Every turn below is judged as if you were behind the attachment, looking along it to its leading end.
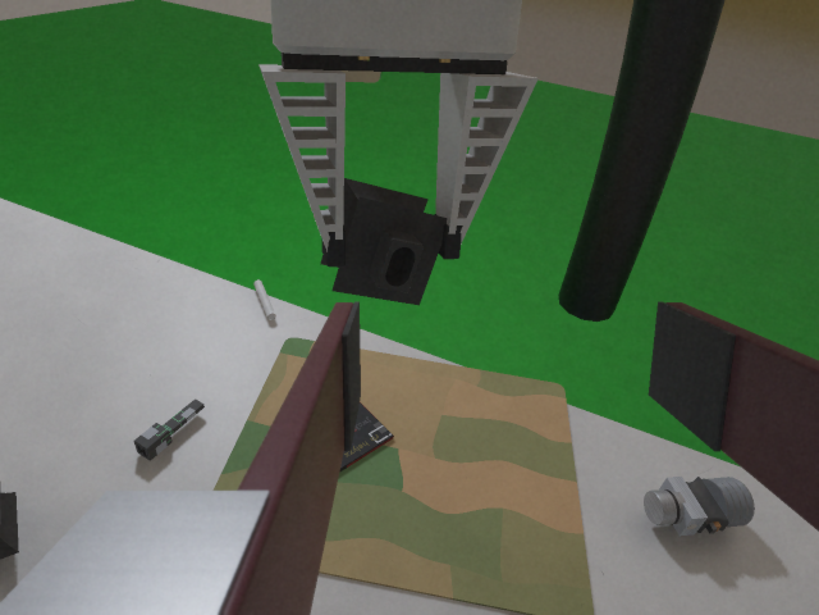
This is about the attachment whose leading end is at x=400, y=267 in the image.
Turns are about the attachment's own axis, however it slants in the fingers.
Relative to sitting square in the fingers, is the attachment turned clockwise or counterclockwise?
counterclockwise
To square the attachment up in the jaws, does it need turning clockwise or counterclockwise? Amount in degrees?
clockwise, 16 degrees
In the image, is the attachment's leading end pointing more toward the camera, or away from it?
toward
